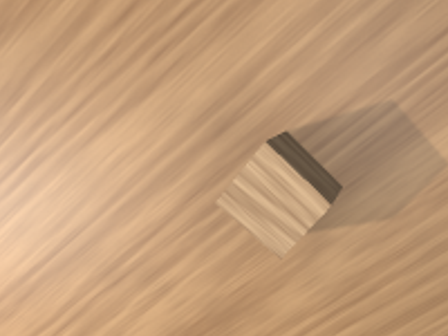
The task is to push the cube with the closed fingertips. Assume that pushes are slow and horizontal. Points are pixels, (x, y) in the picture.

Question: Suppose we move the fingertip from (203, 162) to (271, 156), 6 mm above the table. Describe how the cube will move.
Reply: It slides, and turns clockwise by about 10° (seen from above).
